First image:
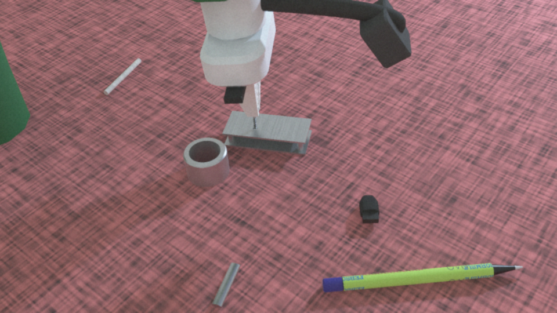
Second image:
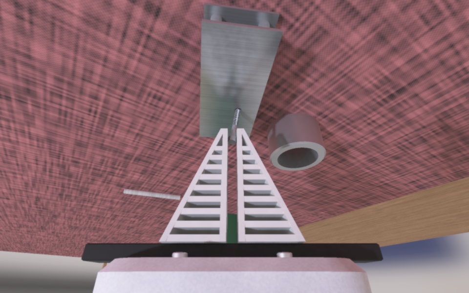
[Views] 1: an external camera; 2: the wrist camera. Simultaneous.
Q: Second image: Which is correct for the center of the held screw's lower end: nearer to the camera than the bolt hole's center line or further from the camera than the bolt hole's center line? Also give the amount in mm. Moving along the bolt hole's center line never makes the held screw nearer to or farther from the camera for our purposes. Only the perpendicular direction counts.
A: 0.3 mm nearer

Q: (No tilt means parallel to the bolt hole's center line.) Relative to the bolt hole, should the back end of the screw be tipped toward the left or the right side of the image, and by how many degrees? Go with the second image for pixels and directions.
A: Toward the right side, 9 degrees
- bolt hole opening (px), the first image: x=255, y=128
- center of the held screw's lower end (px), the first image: x=255, y=128
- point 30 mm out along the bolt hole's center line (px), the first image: x=252, y=102
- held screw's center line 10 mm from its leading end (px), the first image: x=254, y=118
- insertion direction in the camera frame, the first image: [0.05, 0.72, 0.69]
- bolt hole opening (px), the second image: x=238, y=110
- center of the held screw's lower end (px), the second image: x=238, y=110
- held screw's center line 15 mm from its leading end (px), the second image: x=233, y=131
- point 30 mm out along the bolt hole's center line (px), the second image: x=238, y=156
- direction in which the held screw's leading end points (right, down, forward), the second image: [0.16, -0.82, 0.55]
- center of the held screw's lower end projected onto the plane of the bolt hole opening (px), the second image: x=238, y=110
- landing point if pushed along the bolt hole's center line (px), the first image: x=255, y=128

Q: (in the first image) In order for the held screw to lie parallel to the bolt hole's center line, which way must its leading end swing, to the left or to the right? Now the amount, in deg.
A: 1 degree right
